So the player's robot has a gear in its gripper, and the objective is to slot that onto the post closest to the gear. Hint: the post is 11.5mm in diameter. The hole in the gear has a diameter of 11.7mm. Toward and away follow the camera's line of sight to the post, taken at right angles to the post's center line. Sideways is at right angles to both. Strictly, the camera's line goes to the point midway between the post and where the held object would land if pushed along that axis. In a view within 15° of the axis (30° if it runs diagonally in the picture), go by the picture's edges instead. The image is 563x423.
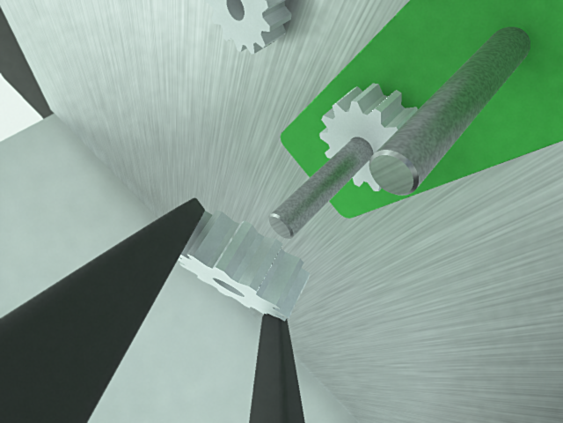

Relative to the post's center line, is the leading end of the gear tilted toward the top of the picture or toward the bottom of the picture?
Up
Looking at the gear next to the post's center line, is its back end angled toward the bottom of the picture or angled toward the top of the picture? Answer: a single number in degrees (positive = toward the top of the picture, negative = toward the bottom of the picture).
-16
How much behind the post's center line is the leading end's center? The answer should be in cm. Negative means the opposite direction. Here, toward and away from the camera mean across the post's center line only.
-0.09
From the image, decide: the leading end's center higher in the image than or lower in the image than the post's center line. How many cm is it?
Higher, 0.17 cm
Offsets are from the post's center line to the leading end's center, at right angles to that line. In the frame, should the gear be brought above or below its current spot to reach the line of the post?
Below
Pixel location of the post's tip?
[279, 227]
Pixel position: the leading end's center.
[252, 247]
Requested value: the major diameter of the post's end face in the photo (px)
28 px
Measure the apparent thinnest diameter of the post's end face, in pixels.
12 px
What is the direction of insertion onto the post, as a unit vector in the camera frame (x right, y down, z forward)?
[0.65, -0.61, 0.45]
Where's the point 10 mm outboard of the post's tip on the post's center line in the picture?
[260, 246]
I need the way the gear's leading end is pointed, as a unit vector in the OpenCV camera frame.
[0.46, -0.80, 0.38]
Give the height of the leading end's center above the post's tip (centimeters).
1.27 cm
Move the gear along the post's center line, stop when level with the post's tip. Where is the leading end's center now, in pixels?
[277, 223]
